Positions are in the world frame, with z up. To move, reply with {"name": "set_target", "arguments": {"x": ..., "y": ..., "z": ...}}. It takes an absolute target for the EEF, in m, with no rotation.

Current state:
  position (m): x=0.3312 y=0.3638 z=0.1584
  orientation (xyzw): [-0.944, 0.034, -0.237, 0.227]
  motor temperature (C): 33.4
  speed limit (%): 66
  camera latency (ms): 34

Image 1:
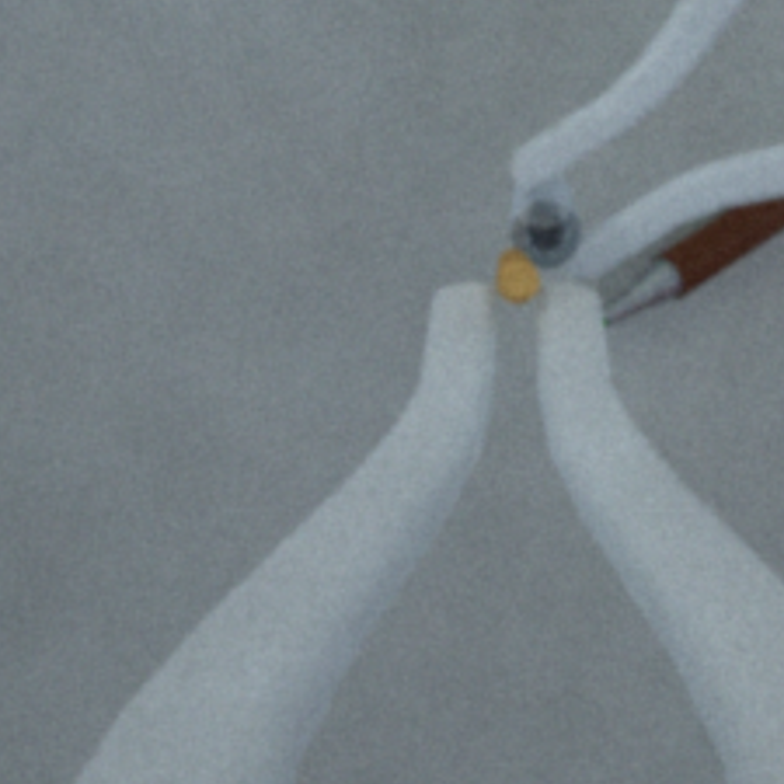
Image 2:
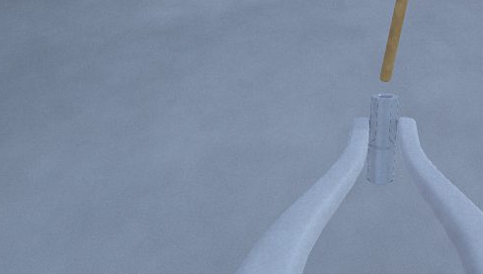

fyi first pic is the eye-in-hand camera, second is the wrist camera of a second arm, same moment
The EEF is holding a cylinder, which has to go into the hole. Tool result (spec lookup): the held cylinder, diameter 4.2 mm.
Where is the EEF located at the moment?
x=0.3312 y=0.3638 z=0.1584
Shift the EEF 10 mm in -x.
{"name": "set_target", "arguments": {"x": 0.3212, "y": 0.3638, "z": 0.1584}}
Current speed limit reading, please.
66%
